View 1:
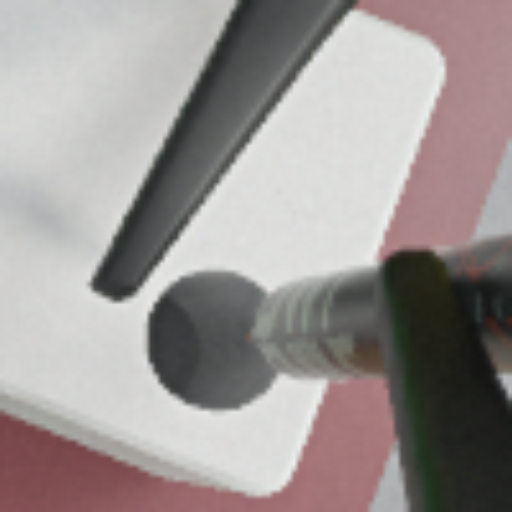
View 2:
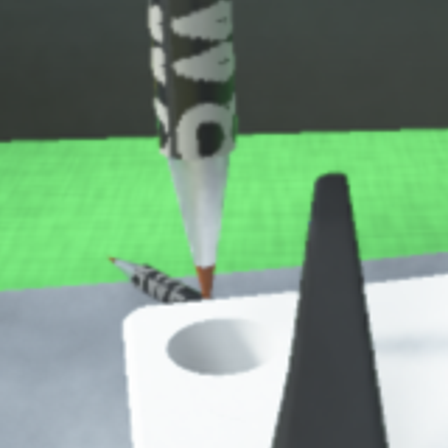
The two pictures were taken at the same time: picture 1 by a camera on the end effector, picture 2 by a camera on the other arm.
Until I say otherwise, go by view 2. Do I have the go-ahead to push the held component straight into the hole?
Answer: Yes. It's lined up and straight, so slide it straight in.
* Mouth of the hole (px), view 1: x=216, y=339
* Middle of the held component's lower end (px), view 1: x=252, y=336
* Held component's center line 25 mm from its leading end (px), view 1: x=316, y=328
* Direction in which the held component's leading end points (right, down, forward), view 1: [0.00, 0.10, 0.99]
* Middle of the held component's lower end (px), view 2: x=207, y=297
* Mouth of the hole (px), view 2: x=222, y=345
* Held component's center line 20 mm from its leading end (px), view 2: x=198, y=161
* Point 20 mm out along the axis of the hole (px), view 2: x=215, y=216
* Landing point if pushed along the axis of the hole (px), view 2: x=210, y=349
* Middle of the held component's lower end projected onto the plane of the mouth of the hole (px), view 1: x=233, y=339
